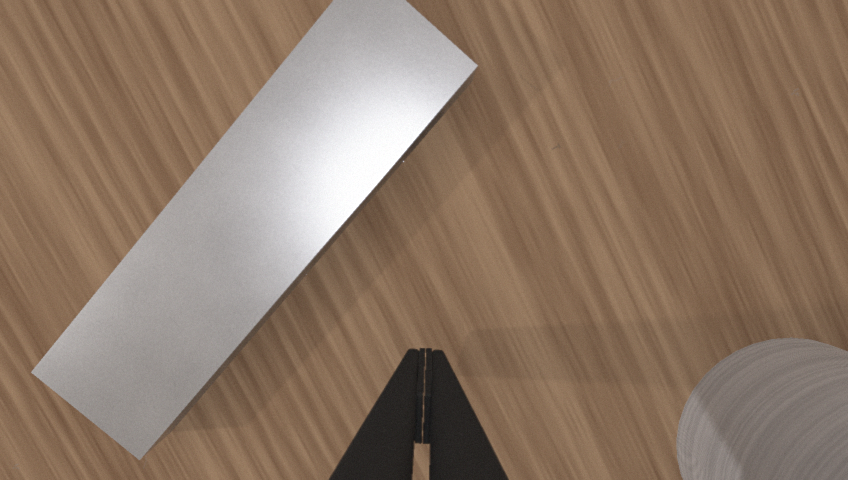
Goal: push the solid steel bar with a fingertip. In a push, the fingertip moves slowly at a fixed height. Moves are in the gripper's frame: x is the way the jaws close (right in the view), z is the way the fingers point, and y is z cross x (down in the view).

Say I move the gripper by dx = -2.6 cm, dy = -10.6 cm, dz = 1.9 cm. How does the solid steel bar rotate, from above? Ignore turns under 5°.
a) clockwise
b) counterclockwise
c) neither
b

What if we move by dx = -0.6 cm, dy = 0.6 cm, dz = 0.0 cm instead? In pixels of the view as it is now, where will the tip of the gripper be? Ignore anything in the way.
[406, 384]

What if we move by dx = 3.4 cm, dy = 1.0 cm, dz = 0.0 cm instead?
[529, 400]

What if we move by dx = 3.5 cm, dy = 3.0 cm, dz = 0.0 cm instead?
[528, 453]
